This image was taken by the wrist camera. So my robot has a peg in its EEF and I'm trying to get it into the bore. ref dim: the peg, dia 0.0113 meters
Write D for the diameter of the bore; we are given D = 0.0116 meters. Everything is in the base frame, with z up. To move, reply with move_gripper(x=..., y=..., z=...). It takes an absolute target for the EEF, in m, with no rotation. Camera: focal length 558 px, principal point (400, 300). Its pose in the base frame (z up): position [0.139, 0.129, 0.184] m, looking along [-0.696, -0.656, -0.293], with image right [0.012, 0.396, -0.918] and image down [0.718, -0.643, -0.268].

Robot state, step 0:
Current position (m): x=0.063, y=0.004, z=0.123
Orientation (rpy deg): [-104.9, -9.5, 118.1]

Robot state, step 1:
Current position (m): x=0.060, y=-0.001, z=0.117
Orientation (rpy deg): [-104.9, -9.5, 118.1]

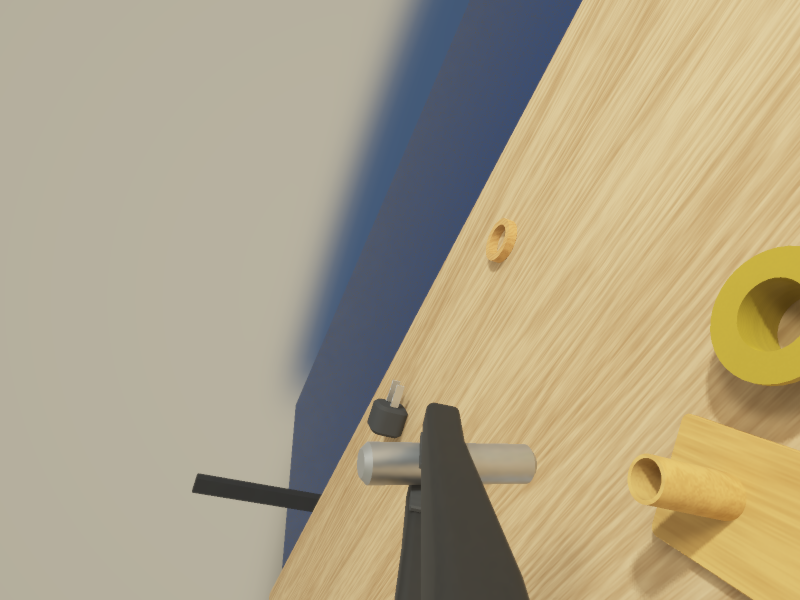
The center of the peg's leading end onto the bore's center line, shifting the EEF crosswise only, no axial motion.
move_gripper(x=0.067, y=0.015, z=0.117)
